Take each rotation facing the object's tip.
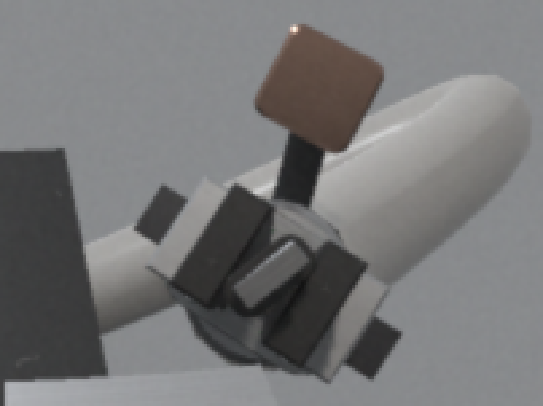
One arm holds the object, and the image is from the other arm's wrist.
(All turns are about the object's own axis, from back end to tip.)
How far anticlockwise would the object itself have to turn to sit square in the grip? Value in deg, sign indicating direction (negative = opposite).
+19
